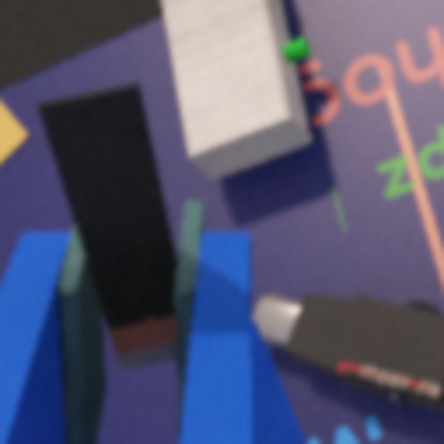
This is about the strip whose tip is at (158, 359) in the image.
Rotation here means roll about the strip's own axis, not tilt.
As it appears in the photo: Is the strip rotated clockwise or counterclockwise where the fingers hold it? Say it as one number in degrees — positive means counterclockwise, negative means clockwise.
12
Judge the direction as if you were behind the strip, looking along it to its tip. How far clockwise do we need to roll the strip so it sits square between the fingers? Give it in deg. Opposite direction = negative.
12
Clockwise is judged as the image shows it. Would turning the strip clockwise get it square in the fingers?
yes
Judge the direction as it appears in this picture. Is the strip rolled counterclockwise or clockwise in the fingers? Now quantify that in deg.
counterclockwise, 12 degrees
